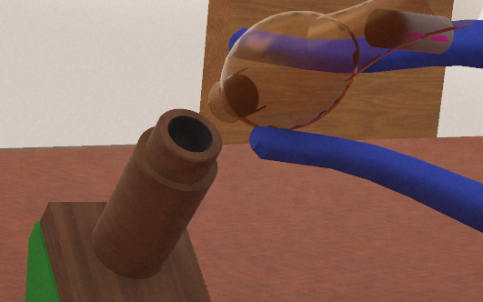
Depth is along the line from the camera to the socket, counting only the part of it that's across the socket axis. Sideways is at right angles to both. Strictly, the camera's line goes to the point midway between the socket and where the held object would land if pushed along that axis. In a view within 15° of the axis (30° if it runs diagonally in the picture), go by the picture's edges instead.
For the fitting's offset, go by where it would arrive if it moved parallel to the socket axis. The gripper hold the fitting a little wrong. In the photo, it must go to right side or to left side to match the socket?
Left side

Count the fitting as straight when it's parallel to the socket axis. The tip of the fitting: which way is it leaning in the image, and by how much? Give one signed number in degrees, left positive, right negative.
20°

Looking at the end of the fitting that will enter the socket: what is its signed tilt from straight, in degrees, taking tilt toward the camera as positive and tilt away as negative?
-19°

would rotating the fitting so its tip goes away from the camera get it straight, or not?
no

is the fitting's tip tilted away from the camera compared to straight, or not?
yes
